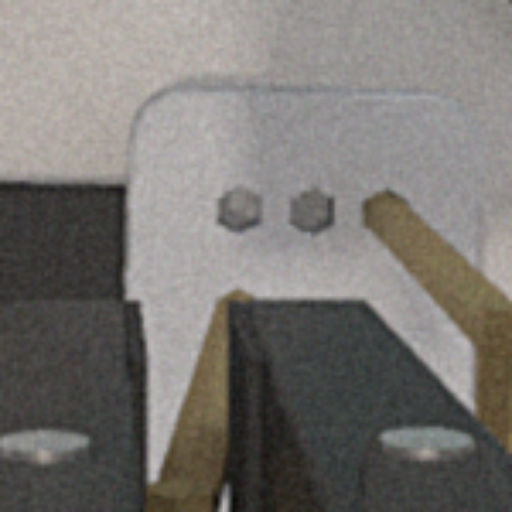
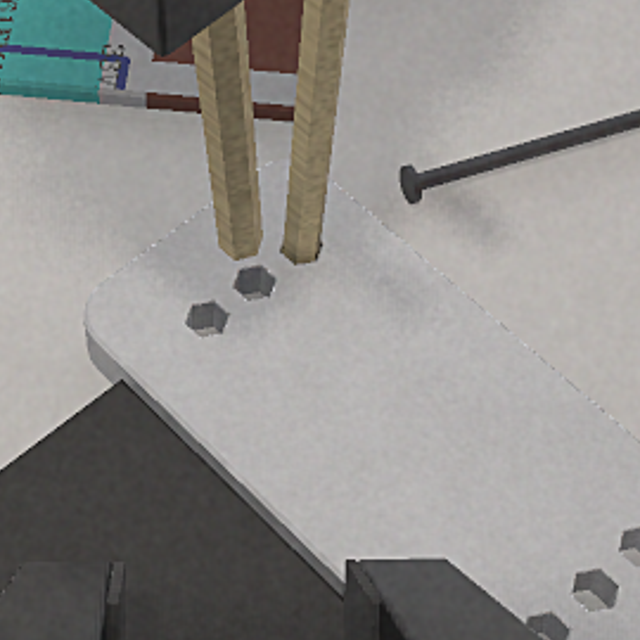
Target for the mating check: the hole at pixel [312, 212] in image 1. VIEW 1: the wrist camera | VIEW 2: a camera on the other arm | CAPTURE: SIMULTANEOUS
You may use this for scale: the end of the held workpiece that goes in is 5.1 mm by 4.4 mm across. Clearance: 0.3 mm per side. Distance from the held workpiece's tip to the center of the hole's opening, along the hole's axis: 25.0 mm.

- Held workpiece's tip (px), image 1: (238, 311)
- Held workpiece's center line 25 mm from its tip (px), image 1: (225, 360)
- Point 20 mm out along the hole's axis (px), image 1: (331, 238)
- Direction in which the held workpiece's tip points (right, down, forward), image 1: [0.13, -0.14, 0.98]
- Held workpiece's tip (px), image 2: (241, 243)
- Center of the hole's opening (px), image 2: (254, 282)
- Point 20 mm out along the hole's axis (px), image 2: (260, 186)
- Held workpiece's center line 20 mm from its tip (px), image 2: (230, 140)
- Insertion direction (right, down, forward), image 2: [0.03, 0.45, 0.89]
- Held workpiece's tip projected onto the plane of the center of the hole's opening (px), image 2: (235, 360)
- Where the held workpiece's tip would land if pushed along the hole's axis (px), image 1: (223, 271)
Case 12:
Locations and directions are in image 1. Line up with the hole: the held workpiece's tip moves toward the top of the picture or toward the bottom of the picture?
Up
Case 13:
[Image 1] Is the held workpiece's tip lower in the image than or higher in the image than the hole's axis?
Lower
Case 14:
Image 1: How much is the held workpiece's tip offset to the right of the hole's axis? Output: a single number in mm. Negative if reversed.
-10.1
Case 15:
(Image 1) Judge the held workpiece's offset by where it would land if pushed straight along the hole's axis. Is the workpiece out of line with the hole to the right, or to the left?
left
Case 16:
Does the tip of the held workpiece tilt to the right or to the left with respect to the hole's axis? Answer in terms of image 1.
Right
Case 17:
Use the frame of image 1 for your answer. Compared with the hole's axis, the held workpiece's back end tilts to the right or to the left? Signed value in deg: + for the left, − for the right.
7
